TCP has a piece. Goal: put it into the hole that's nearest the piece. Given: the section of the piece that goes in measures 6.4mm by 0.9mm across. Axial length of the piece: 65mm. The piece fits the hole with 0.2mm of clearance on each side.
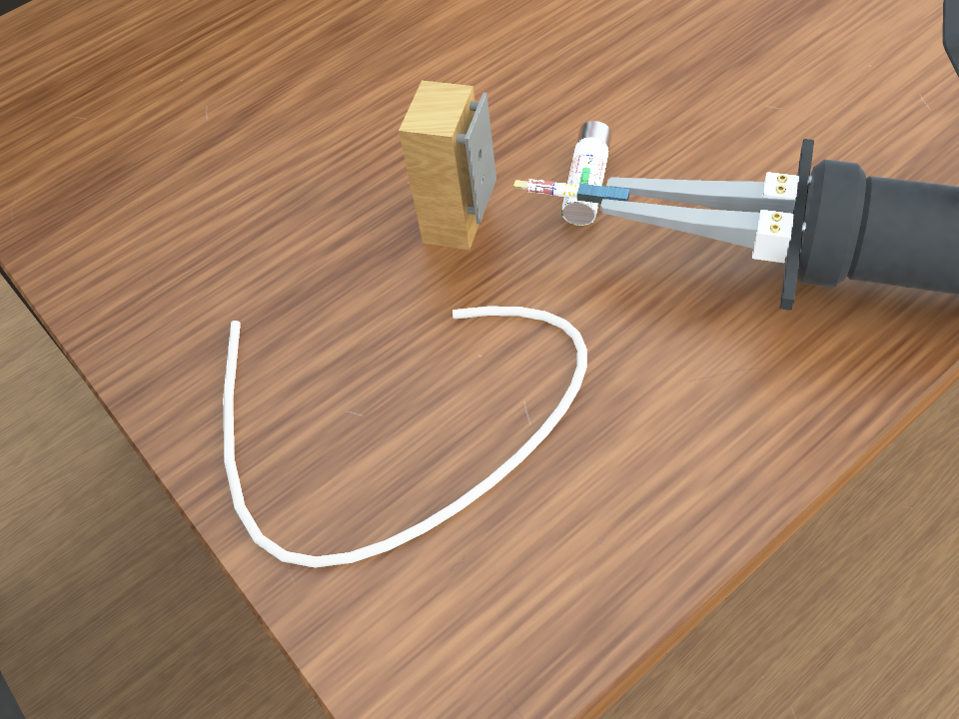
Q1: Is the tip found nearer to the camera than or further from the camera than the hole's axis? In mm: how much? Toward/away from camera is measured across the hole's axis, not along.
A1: Unclear from this view: somewhere between 6 mm nearer and 4 mm further. I'd look again from closer, or from another side.

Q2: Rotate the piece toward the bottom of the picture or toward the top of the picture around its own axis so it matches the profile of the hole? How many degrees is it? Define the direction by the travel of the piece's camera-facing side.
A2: Can't tell exactly from this view: probably between 14° up and 27° down. I'd look again from closer, or from another side.
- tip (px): [514, 183]
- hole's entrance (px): [483, 179]
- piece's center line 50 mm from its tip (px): [601, 194]
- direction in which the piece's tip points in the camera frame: [-0.96, -0.17, 0.23]
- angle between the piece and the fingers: 0°
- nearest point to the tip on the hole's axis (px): [514, 183]
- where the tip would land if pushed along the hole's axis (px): [483, 179]
